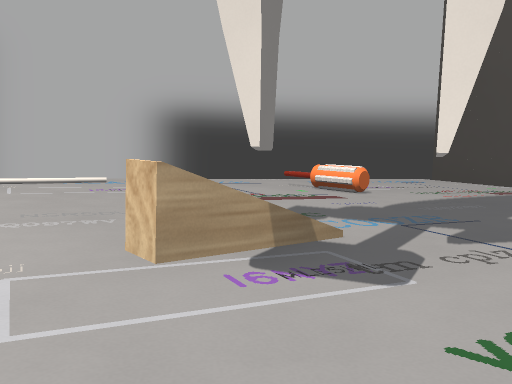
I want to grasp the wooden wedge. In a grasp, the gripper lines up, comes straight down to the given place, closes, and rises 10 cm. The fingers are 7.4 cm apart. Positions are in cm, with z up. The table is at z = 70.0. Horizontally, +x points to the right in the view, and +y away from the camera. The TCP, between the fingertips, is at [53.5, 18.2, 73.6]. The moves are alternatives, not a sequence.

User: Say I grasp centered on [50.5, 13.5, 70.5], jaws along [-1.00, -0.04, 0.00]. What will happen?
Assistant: A finger hits the wooden wedge on the way in.

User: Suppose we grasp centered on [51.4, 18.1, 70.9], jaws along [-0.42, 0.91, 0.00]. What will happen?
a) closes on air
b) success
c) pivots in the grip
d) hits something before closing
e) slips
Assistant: e

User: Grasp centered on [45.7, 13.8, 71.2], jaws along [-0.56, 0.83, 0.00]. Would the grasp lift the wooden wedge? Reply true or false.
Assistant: true

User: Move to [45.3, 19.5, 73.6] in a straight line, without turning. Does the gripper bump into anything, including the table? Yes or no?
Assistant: No

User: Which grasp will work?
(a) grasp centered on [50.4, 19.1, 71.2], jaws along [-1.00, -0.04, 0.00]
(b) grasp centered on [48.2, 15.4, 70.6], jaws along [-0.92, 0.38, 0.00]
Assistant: (b)

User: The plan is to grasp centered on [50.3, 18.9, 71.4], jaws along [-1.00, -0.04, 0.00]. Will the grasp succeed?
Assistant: No

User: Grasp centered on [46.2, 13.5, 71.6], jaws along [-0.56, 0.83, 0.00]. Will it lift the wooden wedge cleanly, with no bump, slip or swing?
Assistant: Yes

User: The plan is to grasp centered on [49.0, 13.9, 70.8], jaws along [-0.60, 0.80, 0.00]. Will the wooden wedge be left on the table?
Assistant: No

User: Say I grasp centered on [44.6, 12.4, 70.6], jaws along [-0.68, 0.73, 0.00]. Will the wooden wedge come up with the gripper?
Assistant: No

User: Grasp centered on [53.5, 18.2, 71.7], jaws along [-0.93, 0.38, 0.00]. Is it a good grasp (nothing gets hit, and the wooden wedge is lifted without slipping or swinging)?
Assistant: No.

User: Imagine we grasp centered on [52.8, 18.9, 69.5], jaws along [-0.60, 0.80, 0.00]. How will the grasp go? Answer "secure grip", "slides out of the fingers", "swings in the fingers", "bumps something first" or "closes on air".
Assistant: bumps something first

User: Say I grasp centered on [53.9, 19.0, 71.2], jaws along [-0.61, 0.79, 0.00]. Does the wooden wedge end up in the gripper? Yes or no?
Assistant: No
